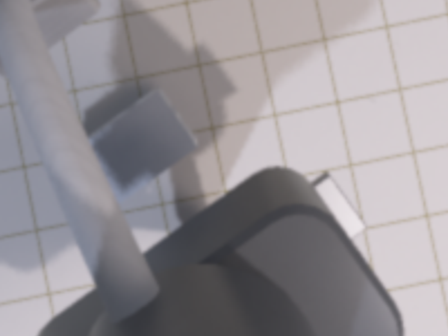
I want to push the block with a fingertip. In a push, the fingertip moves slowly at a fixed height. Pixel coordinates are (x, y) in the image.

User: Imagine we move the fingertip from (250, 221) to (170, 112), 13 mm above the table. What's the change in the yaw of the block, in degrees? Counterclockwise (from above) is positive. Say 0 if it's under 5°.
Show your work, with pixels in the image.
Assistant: In the image, it goes mostly up.
The center of mass is at (137, 144).
The push's line passes right of the center of mass.
Pushing up, right of the center of mass, turns it counterclockwise.
Answer: 36
